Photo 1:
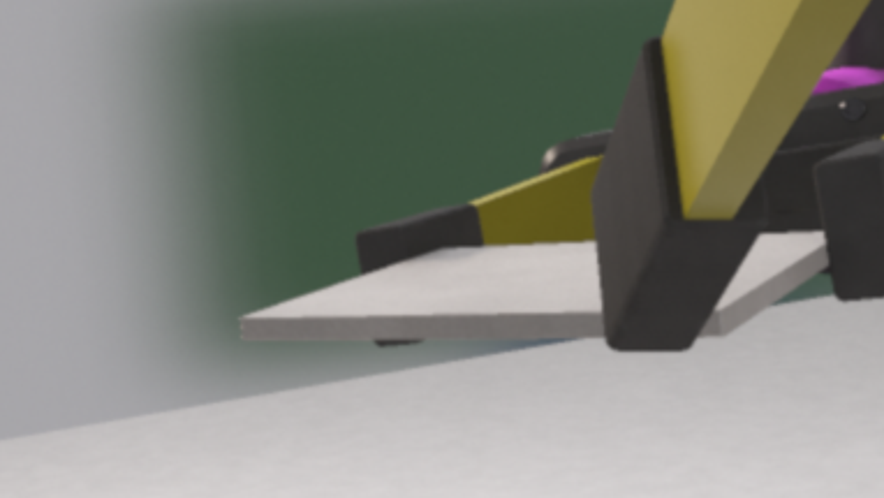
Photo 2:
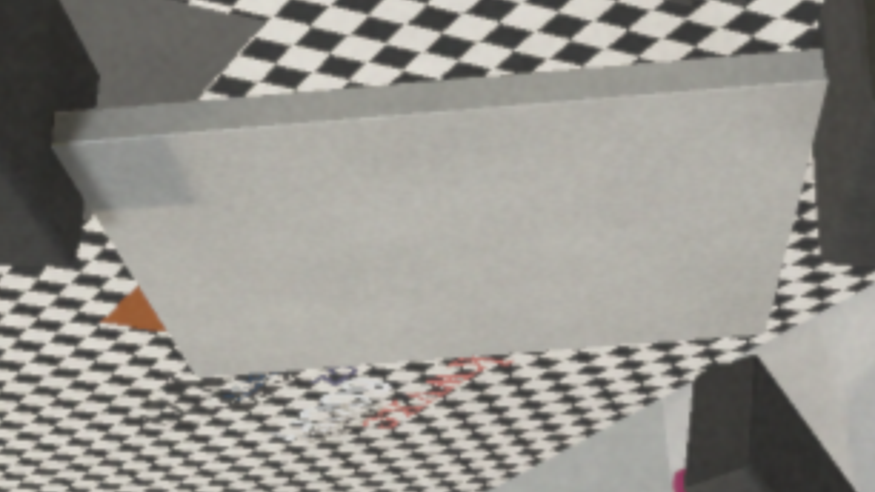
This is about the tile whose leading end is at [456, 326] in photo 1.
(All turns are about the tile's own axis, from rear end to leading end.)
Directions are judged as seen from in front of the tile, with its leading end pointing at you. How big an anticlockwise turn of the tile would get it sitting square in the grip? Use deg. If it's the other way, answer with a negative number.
5
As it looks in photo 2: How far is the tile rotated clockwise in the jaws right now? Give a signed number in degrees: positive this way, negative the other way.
-5
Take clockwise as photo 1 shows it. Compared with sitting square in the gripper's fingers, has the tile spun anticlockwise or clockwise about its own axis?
clockwise
